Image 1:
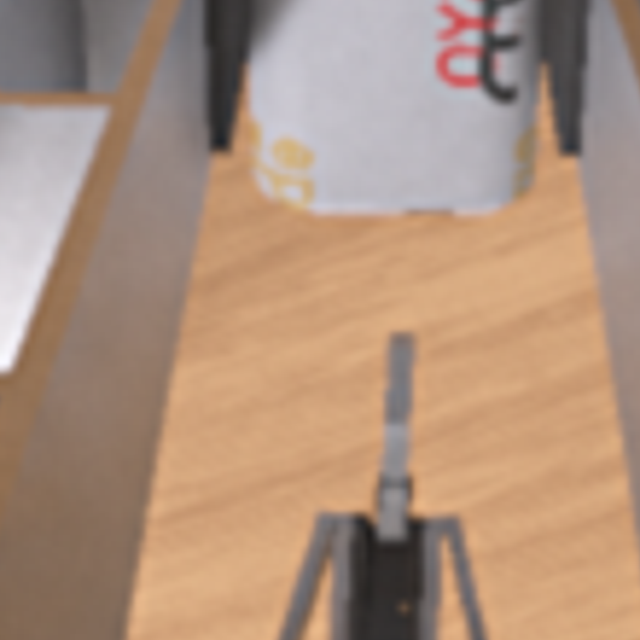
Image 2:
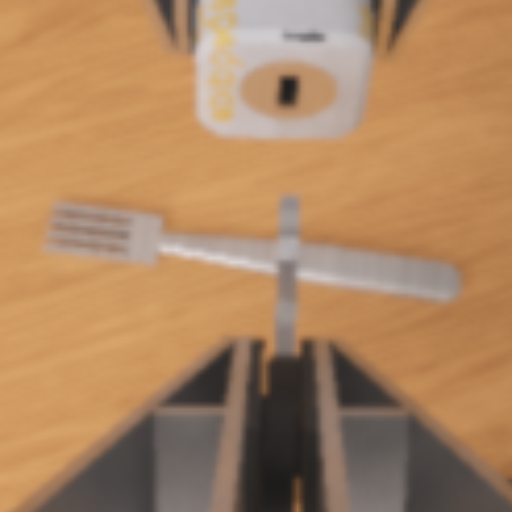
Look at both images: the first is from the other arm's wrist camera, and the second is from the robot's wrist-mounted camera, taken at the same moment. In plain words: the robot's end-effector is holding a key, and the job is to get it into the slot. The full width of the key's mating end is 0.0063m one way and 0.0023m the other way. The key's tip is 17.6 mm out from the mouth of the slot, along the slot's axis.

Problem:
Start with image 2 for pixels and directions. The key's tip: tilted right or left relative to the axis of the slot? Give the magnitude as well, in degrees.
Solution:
2° right

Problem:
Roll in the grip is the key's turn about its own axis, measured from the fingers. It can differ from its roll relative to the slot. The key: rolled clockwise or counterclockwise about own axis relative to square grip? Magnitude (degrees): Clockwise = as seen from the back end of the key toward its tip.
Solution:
Hard to tell from this view: probably between 18° clockwise and 13° counterclockwise. A closer look or another angle would help.

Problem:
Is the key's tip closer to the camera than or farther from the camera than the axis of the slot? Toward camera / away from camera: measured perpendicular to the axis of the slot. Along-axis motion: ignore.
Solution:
closer

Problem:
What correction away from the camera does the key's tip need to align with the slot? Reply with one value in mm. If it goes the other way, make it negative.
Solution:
2.9

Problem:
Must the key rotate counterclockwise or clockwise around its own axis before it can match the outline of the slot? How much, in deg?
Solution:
Unclear from this view: somewhere between 23° clockwise and 9° counterclockwise. A closer look or another angle would help.
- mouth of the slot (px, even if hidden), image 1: (403, 144)
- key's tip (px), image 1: (402, 339)
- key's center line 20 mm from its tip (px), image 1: (393, 507)
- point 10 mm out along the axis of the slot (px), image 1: (401, 246)
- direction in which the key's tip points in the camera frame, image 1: [0.04, -0.89, -0.45]
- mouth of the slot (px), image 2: (288, 90)
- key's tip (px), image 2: (290, 200)
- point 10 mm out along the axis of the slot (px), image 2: (288, 158)
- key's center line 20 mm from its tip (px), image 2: (284, 360)
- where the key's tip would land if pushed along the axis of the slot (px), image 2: (290, 76)
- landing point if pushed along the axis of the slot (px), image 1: (404, 165)
